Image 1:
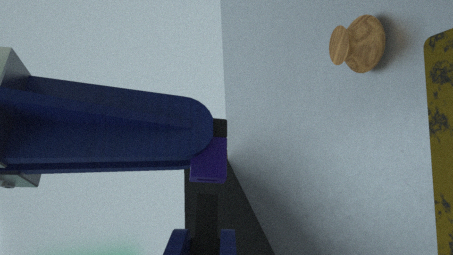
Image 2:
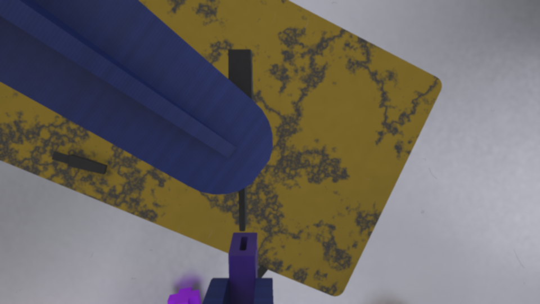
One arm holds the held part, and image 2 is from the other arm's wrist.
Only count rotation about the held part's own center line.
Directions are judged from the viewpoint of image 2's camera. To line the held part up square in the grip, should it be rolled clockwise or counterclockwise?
counterclockwise
